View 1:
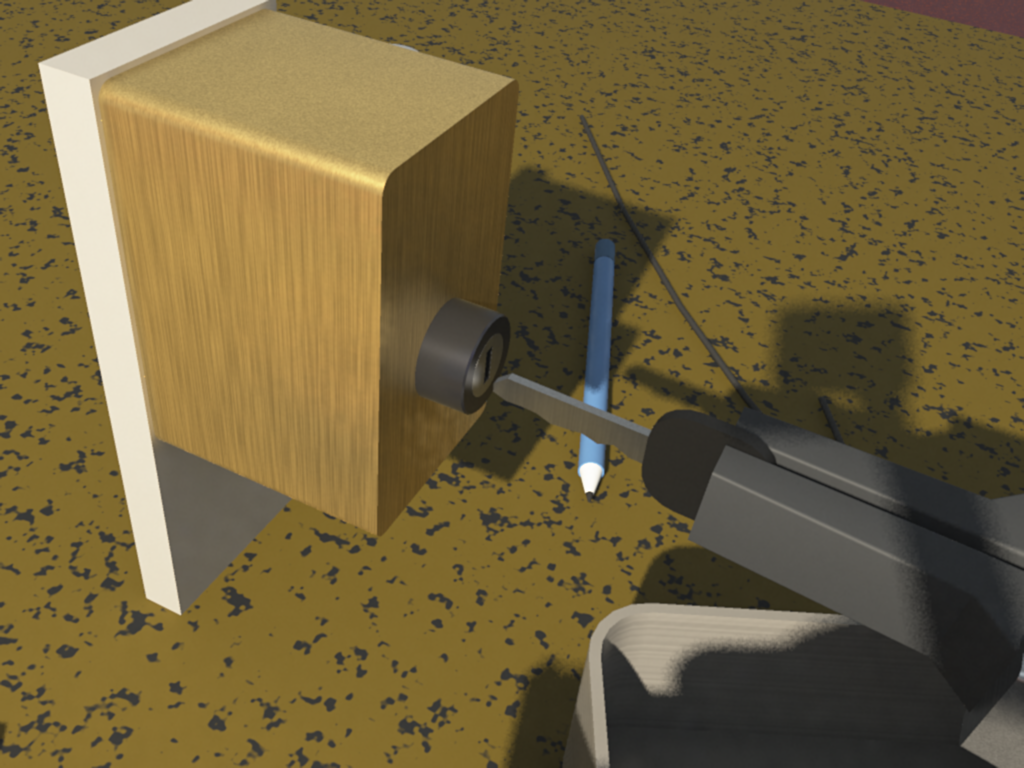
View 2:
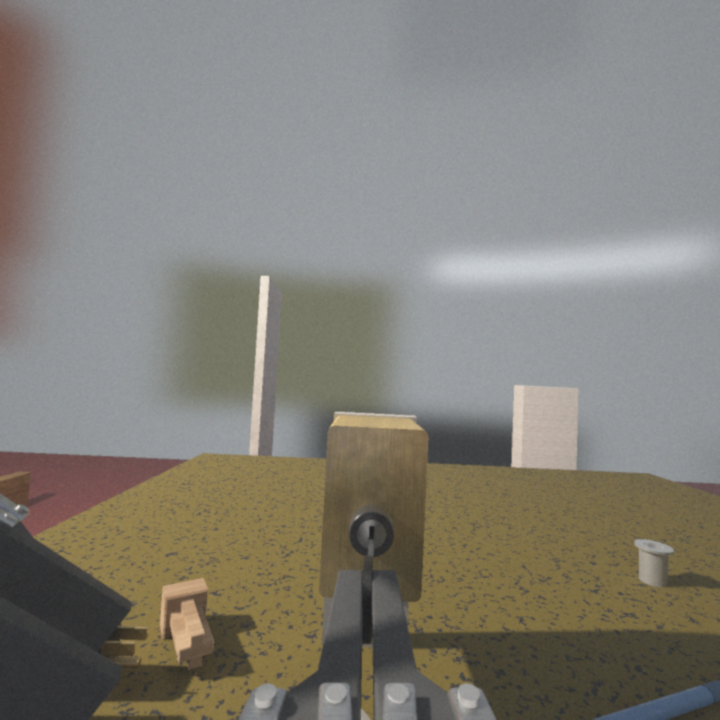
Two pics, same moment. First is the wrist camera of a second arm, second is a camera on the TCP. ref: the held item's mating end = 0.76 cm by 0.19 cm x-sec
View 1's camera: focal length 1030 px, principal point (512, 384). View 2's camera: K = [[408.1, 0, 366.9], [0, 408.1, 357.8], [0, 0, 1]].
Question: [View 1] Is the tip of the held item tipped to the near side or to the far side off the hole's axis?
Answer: far side
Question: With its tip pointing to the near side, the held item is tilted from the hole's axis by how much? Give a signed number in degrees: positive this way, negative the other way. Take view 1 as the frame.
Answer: -2
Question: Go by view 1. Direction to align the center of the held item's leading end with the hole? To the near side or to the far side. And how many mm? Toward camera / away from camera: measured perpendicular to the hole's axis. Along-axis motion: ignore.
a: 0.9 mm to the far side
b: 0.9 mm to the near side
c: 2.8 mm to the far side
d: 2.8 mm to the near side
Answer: d
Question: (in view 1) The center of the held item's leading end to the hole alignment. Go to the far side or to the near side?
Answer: near side
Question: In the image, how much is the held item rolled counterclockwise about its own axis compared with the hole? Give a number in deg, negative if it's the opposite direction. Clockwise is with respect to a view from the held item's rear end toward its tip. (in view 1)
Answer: 3
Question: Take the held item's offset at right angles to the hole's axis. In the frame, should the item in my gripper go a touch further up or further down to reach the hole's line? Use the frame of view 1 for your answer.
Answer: up
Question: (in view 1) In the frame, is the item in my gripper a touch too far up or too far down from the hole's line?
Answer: down
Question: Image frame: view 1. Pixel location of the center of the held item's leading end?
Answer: (495, 384)
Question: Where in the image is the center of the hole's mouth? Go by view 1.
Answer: (487, 365)
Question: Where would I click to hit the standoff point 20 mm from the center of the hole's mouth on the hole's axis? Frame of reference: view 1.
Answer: (579, 399)
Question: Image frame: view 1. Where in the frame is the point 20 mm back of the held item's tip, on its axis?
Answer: (584, 421)
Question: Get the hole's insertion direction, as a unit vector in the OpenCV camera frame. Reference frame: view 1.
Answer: [-0.90, -0.34, 0.28]
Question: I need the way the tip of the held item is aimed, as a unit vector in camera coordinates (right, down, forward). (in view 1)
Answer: [-0.88, -0.36, 0.32]
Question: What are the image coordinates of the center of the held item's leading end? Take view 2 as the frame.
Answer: (371, 545)
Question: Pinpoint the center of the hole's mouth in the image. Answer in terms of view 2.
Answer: (371, 534)
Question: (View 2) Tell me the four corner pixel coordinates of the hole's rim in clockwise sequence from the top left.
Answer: (369, 525), (374, 525), (373, 543), (368, 543)
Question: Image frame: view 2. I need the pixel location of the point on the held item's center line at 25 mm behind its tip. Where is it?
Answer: (369, 570)
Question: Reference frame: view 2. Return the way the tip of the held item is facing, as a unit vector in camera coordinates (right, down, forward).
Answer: [0.04, 0.05, 1.00]
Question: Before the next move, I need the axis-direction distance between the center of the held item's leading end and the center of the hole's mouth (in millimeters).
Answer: 2.1
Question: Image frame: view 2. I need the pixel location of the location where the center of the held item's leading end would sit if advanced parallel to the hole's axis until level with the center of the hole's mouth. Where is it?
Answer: (371, 543)
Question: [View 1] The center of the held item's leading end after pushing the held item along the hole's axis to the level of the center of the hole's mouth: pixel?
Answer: (486, 381)
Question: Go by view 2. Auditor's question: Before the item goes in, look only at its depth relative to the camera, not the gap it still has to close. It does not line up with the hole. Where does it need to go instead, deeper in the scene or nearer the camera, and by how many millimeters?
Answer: Nearer the camera, 4.2 mm
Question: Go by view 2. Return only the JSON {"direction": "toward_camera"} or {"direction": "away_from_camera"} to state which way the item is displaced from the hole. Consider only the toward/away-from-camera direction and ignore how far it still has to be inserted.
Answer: {"direction": "away_from_camera"}
